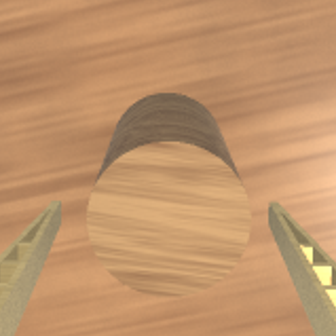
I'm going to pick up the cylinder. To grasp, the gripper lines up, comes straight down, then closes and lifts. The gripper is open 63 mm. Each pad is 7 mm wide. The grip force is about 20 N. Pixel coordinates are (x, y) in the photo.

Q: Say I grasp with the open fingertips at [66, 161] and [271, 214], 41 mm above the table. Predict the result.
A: It's held firmly, and lifts cleanly.
